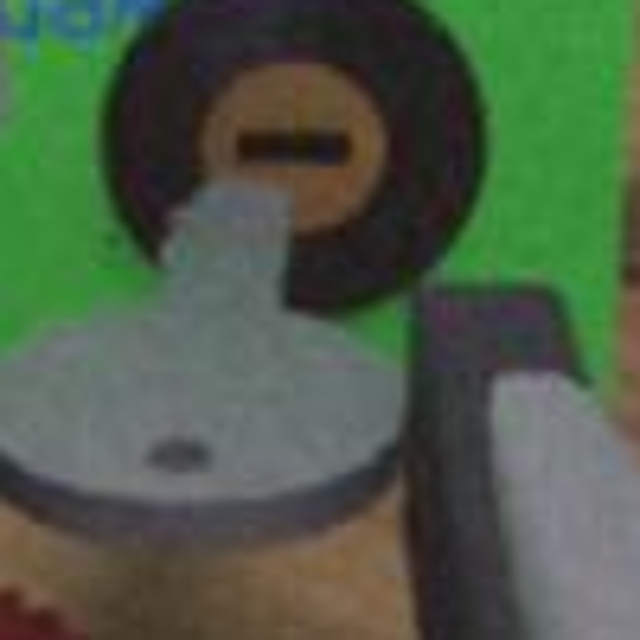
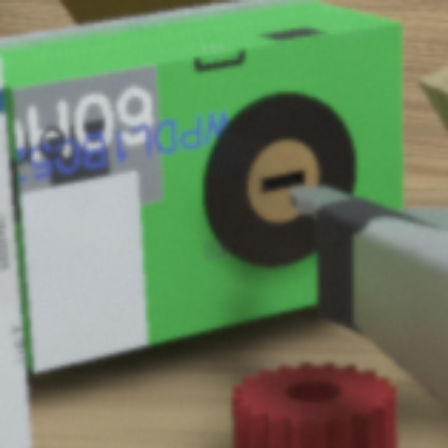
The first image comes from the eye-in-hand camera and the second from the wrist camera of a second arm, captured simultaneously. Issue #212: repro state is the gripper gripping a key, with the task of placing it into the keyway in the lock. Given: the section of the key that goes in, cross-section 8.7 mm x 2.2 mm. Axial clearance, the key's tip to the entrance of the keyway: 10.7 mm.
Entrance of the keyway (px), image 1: [293, 148]
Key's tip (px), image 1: [235, 190]
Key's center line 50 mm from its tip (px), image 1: [170, 527]
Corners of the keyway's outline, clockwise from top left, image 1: [235, 130], [351, 132], [350, 165], [235, 163]
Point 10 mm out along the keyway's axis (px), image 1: [292, 197]
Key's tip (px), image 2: [295, 194]
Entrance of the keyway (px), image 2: [283, 181]
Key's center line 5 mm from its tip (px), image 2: [310, 200]
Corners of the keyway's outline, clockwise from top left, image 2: [260, 178], [305, 168], [305, 184], [261, 193]
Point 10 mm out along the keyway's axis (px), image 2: [314, 193]
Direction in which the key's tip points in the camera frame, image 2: [-0.46, -0.23, 0.86]
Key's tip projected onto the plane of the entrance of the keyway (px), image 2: [262, 181]
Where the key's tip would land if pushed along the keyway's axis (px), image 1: [239, 137]
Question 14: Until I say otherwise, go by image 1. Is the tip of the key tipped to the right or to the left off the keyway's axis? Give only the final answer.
Right
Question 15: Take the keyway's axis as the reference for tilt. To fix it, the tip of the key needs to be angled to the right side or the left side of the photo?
It needs to be angled to the left side.
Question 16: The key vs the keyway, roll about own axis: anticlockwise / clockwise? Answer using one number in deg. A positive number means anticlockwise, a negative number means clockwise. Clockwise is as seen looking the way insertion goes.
0
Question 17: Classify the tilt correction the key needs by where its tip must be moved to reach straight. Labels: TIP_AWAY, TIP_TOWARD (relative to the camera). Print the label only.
TIP_TOWARD
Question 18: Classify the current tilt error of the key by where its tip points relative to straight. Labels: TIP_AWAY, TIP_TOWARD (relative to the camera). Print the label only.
TIP_AWAY
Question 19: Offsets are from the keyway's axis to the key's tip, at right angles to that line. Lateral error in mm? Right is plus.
-4.4 mm
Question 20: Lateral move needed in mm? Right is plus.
4.4 mm
